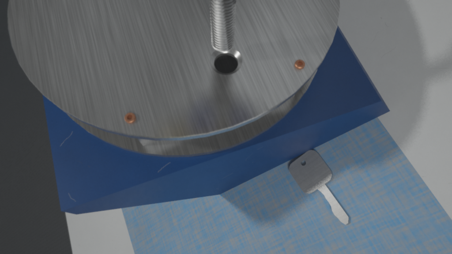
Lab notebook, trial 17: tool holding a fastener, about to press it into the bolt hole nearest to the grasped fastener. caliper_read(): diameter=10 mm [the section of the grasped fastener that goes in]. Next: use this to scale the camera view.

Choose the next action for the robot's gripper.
Move the fastener 2 mm right and 3 mm towards the camera. Then guide it straight in.
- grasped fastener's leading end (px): (222, 43)
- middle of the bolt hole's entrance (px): (226, 60)
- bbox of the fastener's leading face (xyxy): [211, 34, 233, 52]
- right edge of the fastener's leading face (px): (233, 43)
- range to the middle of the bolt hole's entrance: 14.7 cm
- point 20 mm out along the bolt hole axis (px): (226, 33)
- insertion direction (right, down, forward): [0.00, 0.36, 0.93]
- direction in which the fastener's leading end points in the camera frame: [-0.01, 0.38, 0.93]
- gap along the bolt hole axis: 9 mm
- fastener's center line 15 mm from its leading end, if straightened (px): (222, 20)
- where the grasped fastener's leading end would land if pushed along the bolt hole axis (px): (222, 55)
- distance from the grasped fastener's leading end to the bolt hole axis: 3 mm
